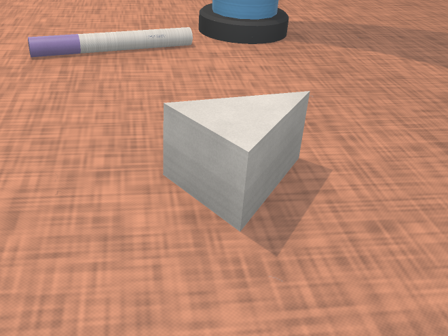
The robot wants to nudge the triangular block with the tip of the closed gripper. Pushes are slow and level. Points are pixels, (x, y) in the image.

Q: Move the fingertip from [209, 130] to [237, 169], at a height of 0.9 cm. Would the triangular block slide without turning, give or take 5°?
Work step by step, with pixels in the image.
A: In the image, it goes mostly down.
The center of mass is at [238, 150]. Projected to the push's height, it's at [236, 170].
The push's line passes through the center of mass.
Pushing down, through the center of mass, slides it with almost no turn.
Answer: Yes
